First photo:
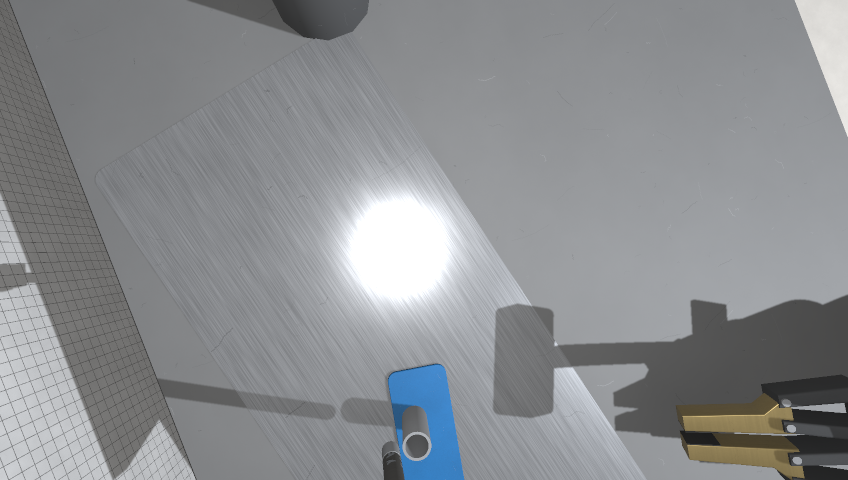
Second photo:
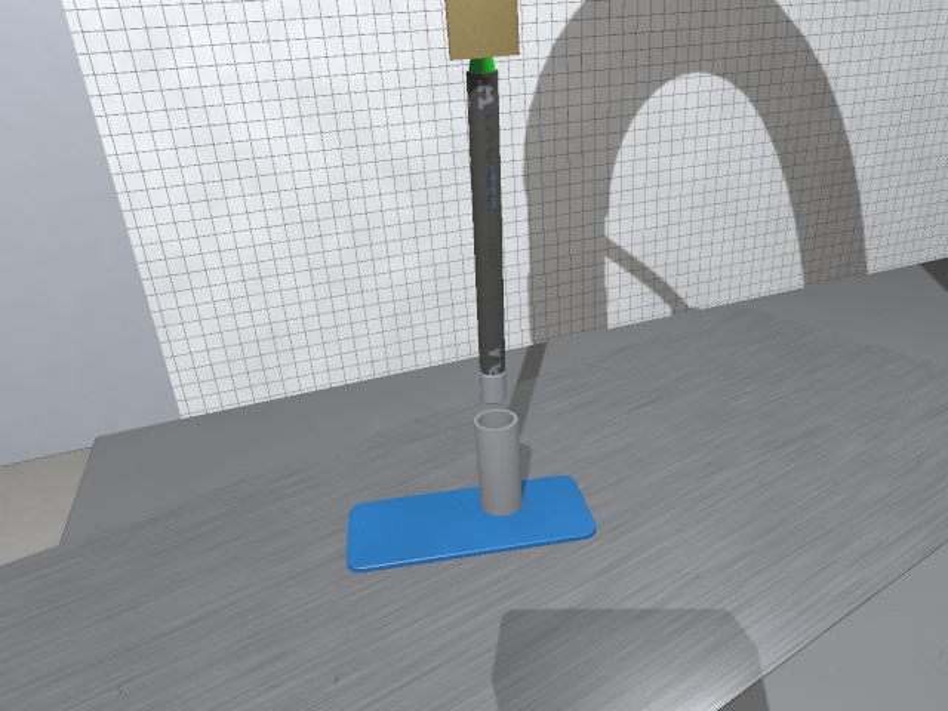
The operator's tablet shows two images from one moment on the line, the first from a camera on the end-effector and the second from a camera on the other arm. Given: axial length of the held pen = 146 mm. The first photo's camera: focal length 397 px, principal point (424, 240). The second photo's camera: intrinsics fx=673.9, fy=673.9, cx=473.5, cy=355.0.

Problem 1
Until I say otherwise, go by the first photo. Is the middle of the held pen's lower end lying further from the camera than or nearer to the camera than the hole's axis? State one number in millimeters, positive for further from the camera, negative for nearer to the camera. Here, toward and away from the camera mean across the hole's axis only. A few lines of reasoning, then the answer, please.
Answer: The first photo: leading end at (390, 449), hole at (417, 446)
The second photo: leading end at (493, 399), hole at (495, 419)
Let g be the gap along the axis, d the offset away from the first photo's camera, and s the offset to the right in the first photo
s ≈ -16.1 mm
In the first photo it looks -0.1 mm out along the axis: 0.44 g + 0.89 d + 0.06 s = -0.1
In the second photo it looks 8.5 mm out along the axis: 0.87 g + 0.01 d - 0.49 s = 8.5
Solving: g = 0.7 mm, d = 0.6 mm
=> 0.6

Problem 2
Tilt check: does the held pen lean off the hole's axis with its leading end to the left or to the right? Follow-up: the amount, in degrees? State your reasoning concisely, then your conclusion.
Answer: Leading end at (390, 449)
30 mm back along its center line: (393, 475)
If it were straight, that would be at (389, 478)
The difference has a component of 4.6 px to the right
At about 1.9 px/mm, that's 4.6 / 1.9 = 2.4 mm
Its rear end leans asin(2.4 / 30) = 5° that way, so its leading end points to the left
=> Left, 5°

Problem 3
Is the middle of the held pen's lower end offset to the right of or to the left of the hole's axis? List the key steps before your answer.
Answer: Leading end at (390, 449), hole at (417, 446)
Gap along the axis ≈ 0.7 mm
Pushed straight in, it lands at (390, 448)
Its miss has a component of 26.6 px to the left
Scale that way ≈ 1.65 px/mm
Offset = 26.6 / 1.65 = 16.1 mm
=> Left

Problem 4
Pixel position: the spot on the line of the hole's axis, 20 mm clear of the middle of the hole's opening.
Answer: (418, 464)

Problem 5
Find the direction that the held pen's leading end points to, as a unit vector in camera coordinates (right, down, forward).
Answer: [-0.14, 0.06, 0.99]

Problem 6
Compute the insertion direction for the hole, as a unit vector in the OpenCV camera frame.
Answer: [-0.06, 0.02, 1.00]

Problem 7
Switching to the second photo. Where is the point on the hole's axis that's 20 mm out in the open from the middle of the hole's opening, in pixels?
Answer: (492, 374)

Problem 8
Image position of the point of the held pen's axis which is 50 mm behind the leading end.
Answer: (489, 288)

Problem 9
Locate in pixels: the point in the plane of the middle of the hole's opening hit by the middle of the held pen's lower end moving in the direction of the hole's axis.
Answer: (493, 400)

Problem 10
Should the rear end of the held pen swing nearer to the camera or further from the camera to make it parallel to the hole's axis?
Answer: Further

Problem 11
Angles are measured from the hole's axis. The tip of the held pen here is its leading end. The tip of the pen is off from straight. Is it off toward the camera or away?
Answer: away
